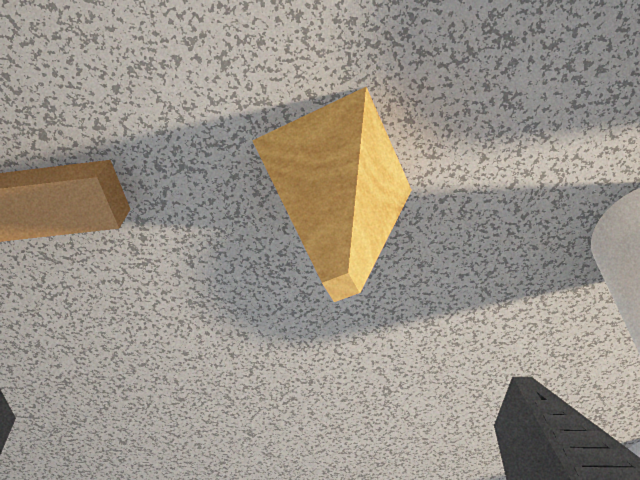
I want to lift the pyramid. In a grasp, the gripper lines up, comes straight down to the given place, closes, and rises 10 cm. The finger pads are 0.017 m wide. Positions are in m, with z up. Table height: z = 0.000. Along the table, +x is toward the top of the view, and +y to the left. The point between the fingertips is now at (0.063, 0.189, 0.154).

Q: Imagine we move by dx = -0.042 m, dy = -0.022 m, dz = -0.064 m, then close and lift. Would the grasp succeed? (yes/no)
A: no
